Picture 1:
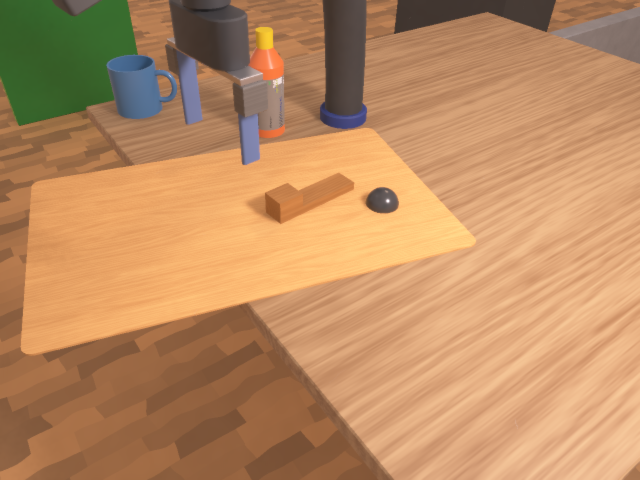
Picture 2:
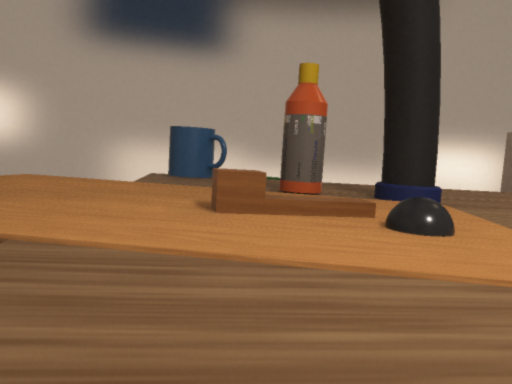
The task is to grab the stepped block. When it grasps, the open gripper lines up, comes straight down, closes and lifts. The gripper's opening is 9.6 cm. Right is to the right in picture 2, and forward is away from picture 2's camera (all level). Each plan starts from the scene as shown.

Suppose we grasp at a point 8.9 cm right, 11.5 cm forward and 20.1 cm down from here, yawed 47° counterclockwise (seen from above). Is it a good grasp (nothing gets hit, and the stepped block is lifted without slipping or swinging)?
No

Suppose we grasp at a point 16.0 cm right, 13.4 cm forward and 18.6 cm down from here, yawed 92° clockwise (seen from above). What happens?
A finger hits the stepped block on the way in.

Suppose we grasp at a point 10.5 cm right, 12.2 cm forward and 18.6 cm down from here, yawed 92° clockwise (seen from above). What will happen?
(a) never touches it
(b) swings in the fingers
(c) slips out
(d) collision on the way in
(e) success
e

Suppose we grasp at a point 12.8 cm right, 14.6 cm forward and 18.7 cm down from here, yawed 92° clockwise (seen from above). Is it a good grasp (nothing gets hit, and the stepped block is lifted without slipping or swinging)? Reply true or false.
false

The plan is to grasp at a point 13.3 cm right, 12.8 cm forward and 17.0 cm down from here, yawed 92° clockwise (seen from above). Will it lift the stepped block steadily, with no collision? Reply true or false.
false

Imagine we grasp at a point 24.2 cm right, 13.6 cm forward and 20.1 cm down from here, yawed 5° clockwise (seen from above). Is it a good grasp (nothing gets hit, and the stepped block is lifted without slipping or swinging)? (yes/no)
no

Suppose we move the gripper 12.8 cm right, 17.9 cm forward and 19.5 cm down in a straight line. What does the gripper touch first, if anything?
The stepped block

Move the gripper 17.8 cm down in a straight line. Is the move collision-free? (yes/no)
yes

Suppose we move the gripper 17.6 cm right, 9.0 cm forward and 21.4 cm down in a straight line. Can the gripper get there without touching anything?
No

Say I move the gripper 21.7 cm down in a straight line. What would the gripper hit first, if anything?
The table
